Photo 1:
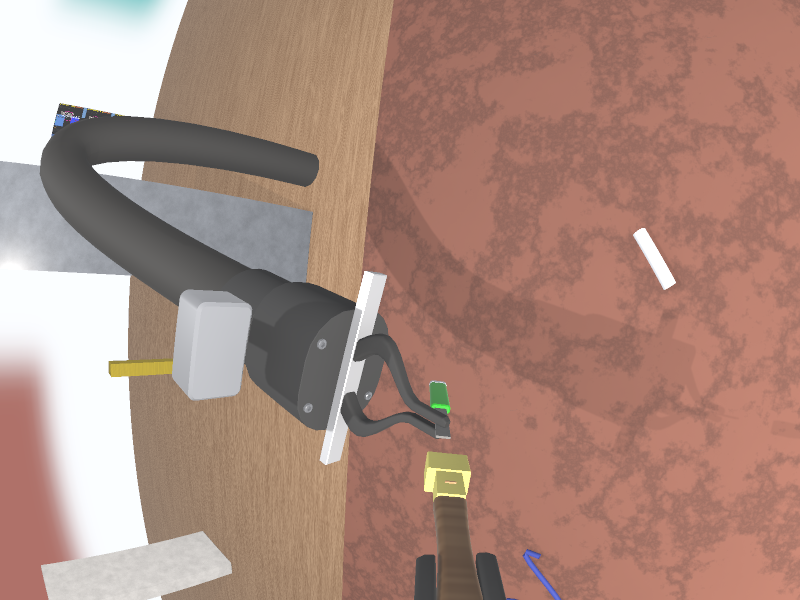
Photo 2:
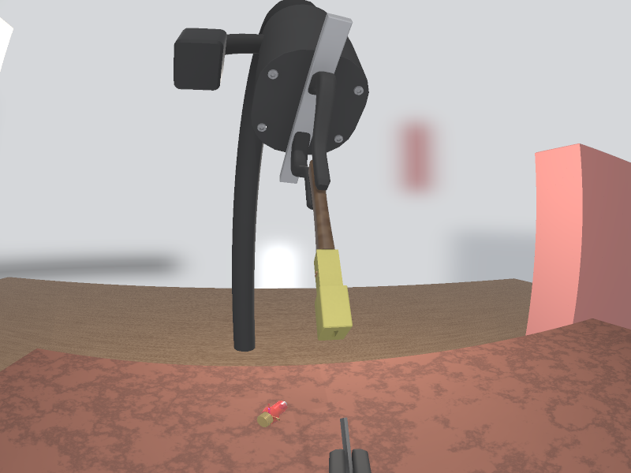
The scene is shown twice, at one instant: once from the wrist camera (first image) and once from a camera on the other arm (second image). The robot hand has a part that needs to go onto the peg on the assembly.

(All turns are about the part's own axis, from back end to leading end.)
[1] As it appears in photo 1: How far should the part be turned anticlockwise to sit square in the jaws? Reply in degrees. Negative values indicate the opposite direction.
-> 8
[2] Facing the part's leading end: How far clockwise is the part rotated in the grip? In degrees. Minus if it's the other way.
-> -8
